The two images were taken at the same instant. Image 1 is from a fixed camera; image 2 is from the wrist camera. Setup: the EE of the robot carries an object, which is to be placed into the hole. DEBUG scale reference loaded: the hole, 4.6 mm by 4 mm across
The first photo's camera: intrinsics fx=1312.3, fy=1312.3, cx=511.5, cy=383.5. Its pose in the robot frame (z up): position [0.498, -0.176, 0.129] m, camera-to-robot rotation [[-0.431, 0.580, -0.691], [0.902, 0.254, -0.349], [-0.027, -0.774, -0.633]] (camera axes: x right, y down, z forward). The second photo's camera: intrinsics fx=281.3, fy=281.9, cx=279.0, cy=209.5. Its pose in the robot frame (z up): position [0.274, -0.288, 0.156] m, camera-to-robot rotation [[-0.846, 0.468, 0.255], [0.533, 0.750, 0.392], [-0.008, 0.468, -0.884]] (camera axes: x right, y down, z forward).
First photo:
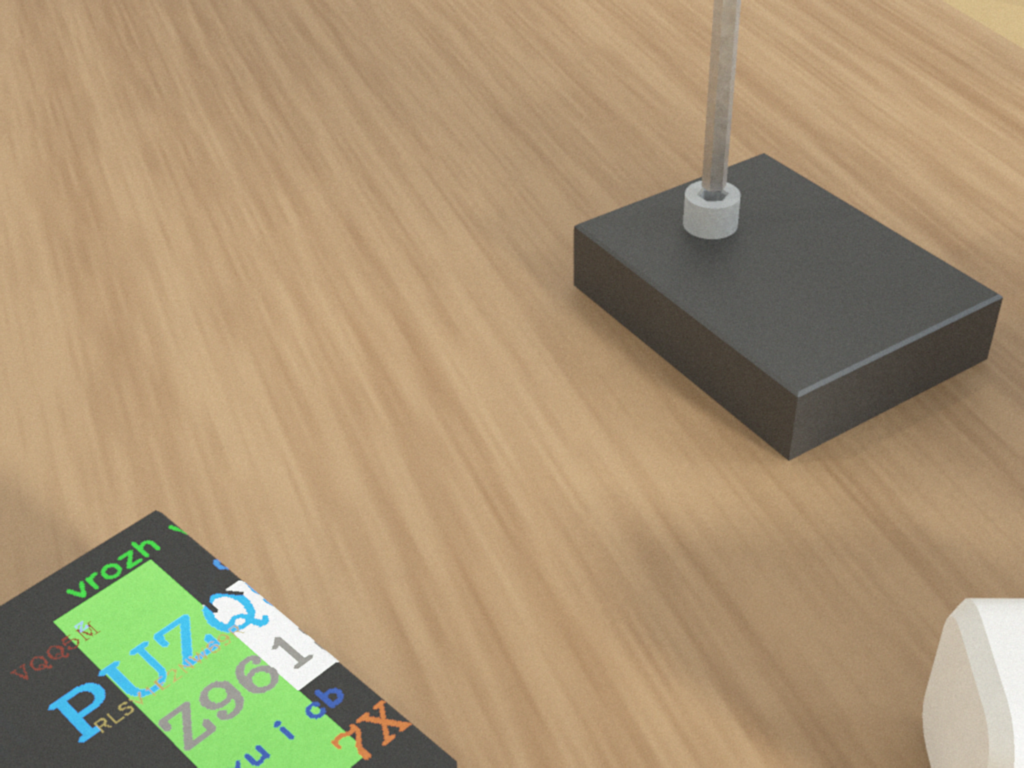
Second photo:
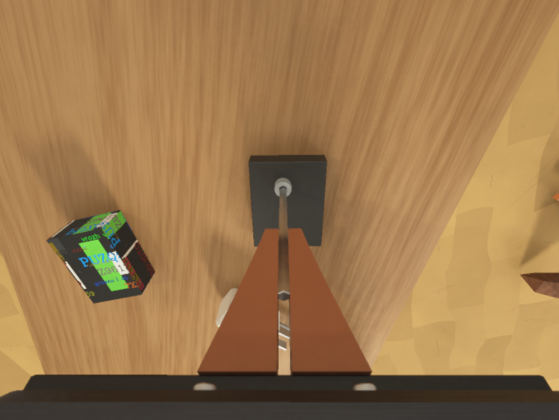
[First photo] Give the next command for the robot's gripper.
It's lined up and straight, so push it straight in.

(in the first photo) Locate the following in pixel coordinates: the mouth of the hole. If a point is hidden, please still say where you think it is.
(712, 194)

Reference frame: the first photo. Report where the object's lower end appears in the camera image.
(713, 187)

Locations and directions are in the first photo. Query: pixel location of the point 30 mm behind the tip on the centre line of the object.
(726, 21)

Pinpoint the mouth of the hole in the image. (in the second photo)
(282, 189)

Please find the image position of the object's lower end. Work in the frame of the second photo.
(282, 190)

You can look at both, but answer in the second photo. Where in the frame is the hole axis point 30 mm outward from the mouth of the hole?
(283, 215)

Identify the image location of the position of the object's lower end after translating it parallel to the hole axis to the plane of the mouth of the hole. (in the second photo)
(282, 189)

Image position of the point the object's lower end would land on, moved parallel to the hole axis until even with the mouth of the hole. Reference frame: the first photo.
(713, 194)
